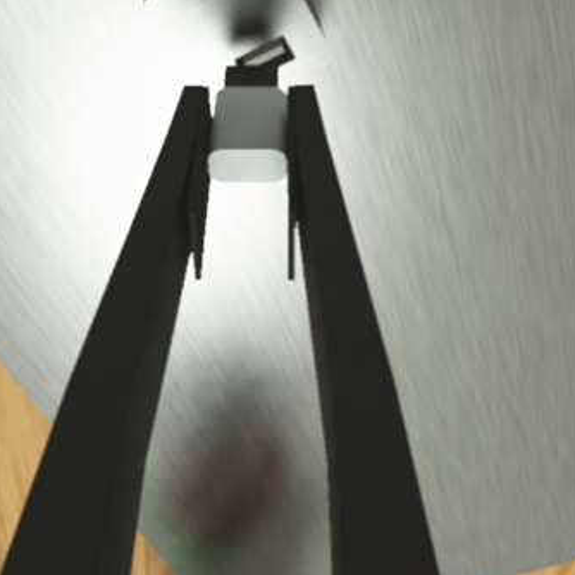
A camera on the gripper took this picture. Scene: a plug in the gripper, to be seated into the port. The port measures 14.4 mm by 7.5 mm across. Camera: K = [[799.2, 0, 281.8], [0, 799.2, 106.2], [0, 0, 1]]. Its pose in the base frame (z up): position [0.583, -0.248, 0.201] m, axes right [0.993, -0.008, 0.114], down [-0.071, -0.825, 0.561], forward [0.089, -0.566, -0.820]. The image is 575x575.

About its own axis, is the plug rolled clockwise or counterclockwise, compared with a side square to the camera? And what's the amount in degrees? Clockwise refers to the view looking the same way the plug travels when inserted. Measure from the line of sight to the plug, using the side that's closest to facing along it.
4° counterclockwise

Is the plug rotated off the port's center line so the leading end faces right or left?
Right

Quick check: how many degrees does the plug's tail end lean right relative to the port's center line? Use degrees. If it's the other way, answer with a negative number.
-7

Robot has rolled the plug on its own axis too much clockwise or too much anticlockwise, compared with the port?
clockwise

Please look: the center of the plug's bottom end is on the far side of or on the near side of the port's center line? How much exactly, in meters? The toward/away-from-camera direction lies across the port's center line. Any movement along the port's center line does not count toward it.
0.001 m to the near side

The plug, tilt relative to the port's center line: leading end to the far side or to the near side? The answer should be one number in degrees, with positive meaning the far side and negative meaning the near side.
-3

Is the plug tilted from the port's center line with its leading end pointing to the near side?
Yes

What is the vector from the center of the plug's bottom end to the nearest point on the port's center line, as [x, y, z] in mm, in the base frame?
[4.1, -0.2, 0.0]

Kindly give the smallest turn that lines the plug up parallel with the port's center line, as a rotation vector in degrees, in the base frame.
[-3, 7, 0]

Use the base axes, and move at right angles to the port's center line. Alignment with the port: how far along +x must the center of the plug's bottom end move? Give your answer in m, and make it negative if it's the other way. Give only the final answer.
0.004

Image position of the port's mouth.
[264, 59]

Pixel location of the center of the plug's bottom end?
[252, 75]

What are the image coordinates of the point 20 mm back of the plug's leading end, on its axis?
[249, 123]

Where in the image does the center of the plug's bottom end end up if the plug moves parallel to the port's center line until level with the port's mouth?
[249, 59]
